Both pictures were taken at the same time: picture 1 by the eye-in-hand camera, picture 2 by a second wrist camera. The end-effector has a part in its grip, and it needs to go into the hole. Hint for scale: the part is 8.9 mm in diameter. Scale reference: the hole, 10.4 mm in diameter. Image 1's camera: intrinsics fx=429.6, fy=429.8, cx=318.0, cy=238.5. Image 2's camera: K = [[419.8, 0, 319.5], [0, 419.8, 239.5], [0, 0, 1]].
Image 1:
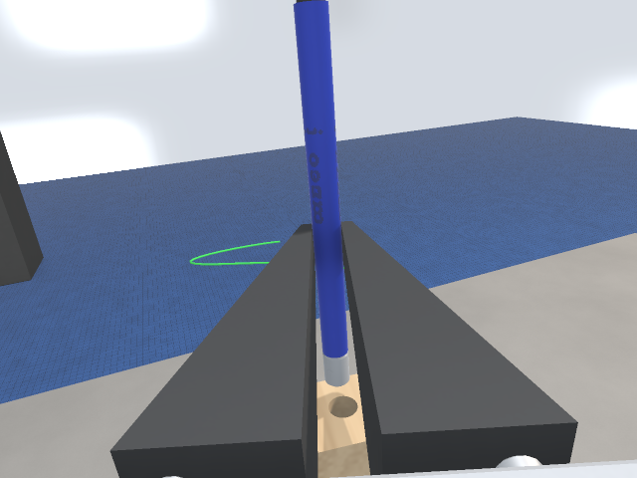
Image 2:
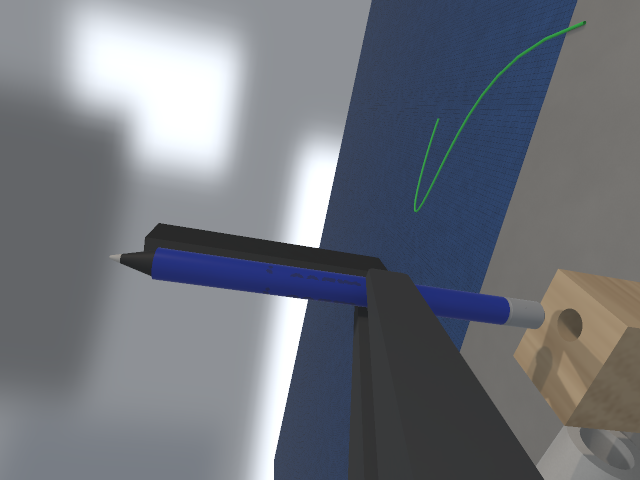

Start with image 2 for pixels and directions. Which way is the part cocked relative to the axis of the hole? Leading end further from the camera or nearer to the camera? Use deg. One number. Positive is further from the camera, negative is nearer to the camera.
0.0
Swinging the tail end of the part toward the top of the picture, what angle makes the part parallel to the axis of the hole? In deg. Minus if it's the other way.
0.3
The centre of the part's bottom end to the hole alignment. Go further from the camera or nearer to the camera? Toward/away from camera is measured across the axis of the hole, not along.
Nearer
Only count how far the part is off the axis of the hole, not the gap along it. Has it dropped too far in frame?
No
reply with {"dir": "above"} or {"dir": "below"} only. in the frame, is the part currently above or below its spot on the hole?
{"dir": "above"}
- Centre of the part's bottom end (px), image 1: [337, 380]
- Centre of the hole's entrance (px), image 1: [342, 406]
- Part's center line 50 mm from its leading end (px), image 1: [328, 251]
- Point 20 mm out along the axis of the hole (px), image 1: [340, 360]
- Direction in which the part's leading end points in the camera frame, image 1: [0.07, 0.92, 0.38]
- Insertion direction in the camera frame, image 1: [0.07, 0.92, 0.38]
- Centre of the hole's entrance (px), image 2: [569, 324]
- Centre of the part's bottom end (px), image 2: [537, 315]
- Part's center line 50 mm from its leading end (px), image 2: [390, 295]
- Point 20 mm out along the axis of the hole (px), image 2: [512, 316]
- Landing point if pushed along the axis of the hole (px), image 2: [561, 319]
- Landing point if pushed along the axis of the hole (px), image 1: [338, 399]
